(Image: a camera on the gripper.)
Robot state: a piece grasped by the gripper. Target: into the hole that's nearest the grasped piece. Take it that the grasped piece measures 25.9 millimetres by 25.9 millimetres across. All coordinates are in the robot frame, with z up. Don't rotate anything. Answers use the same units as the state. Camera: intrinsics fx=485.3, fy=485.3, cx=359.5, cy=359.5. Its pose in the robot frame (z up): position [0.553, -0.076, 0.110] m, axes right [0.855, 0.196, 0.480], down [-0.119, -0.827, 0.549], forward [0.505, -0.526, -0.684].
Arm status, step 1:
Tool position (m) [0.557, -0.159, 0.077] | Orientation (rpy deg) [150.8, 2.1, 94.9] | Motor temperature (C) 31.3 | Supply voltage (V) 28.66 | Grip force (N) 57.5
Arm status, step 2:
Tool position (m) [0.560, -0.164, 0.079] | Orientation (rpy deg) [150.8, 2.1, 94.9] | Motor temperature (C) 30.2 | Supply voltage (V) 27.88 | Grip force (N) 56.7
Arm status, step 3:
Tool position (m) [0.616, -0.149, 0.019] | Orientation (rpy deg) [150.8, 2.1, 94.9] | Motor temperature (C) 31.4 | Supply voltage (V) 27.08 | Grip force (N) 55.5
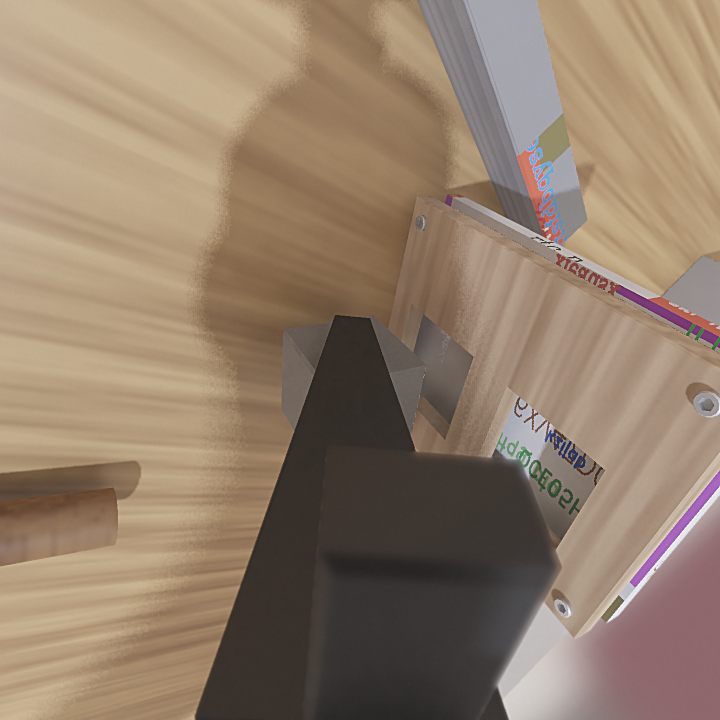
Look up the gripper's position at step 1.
[0.557, -0.159, 0.077]

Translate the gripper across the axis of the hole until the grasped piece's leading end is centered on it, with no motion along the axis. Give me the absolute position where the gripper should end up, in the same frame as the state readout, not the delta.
[0.616, -0.151, 0.017]

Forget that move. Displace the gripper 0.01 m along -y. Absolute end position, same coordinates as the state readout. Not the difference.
[0.616, -0.159, 0.019]
